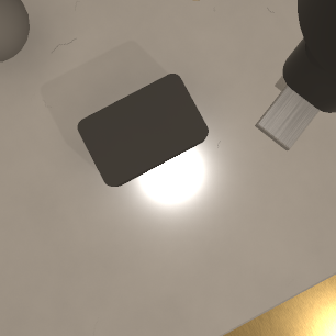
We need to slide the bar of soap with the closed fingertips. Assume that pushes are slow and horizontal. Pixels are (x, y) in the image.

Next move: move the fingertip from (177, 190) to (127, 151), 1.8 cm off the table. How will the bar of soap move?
It slides, and turns clockwise by about 30° (seen from above).
